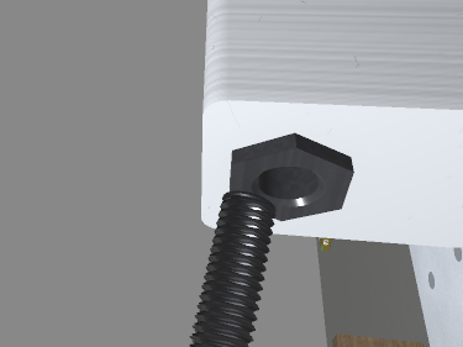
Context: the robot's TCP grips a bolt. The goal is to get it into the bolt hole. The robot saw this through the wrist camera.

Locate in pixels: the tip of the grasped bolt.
[249, 202]
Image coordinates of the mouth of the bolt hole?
[288, 187]
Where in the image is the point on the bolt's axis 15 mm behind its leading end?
[232, 286]
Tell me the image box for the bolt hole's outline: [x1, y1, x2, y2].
[257, 169, 320, 204]
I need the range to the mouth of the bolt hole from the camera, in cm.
10.5 cm
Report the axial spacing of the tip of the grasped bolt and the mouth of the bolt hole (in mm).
1.4
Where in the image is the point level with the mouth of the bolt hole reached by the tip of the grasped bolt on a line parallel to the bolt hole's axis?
[249, 195]
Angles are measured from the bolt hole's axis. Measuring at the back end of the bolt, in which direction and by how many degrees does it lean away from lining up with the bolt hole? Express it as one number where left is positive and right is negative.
+13°
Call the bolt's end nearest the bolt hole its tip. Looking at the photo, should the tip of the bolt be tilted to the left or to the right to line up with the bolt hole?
To the left.
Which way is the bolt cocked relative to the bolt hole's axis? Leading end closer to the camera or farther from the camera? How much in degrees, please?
10 deg closer
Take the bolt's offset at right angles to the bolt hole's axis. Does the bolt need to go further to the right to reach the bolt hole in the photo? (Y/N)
Y
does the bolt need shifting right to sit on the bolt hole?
yes
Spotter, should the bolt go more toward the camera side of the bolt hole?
Yes
